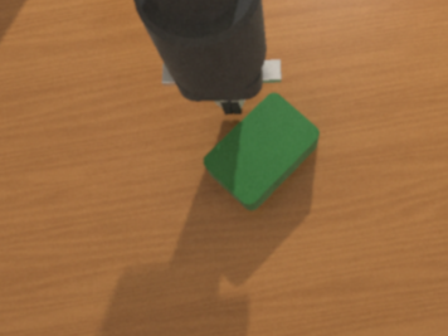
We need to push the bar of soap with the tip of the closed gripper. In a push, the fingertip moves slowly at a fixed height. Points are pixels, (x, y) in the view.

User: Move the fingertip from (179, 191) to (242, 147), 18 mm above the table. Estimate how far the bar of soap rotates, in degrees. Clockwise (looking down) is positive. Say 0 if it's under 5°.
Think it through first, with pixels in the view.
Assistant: In the view, it goes mostly right.
The center of mass is at (262, 151).
The push's line passes above the center of mass.
Pushing right, above the center of mass, turns it clockwise.
Answer: 13
